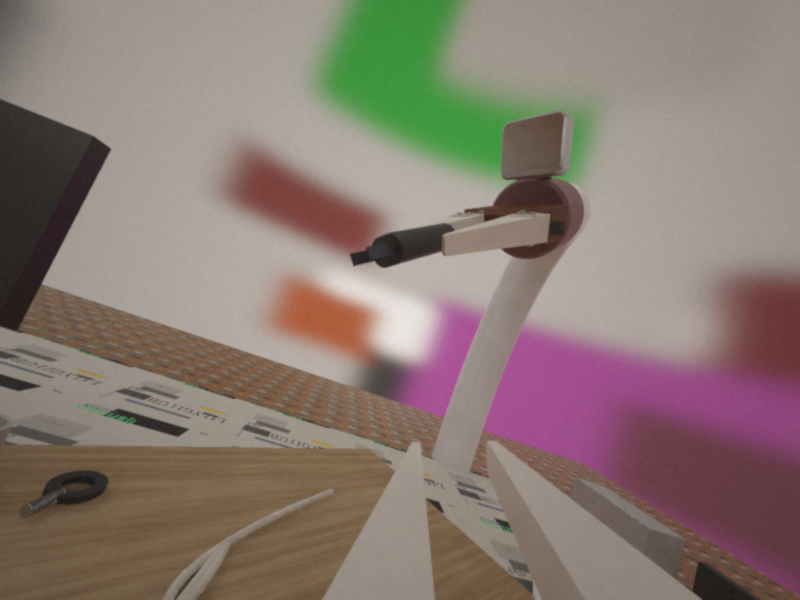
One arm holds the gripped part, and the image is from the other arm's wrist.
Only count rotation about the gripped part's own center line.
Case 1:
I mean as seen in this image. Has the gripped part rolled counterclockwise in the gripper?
yes
